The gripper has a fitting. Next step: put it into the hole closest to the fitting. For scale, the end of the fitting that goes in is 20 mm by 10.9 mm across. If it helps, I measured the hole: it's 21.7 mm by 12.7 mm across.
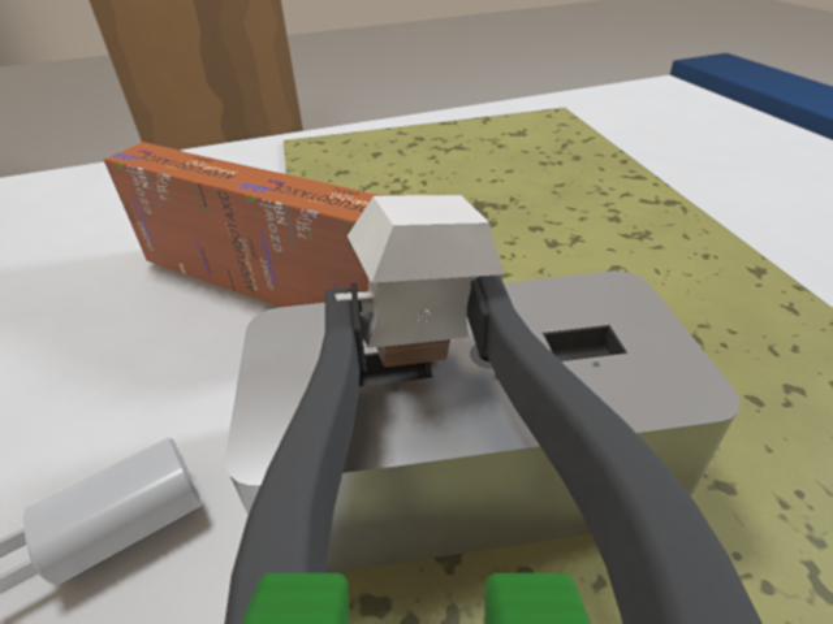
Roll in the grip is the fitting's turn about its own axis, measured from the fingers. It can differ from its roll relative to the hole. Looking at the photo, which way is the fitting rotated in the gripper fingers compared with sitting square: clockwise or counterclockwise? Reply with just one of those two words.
counterclockwise

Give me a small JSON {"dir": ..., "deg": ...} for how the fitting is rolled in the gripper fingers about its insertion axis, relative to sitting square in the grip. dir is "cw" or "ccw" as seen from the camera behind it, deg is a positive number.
{"dir": "ccw", "deg": 11}

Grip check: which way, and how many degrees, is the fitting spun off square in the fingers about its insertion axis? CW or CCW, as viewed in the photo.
CCW 11°

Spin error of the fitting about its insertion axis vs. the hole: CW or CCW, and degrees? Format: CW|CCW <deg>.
CCW 11

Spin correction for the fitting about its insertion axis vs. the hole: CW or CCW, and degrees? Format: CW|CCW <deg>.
CW 11

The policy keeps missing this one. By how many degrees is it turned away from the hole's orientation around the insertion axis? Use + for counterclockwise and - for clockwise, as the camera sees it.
11°

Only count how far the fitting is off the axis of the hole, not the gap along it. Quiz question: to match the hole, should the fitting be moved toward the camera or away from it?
Toward it

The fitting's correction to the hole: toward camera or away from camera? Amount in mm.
Toward camera, 2 mm.

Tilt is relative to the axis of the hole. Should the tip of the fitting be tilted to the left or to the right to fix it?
The tip should be tilted to the right.

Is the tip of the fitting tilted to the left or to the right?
The tip is tilted to the left.

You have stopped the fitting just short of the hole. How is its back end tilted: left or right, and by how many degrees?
Right, 9°

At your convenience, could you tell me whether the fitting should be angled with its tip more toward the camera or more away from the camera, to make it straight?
Away

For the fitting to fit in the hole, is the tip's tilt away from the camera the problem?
No

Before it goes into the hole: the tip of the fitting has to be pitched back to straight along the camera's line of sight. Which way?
Away from the lens

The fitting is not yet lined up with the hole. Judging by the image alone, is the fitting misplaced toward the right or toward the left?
Toward the right

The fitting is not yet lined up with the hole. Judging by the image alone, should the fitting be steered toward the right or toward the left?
Toward the left
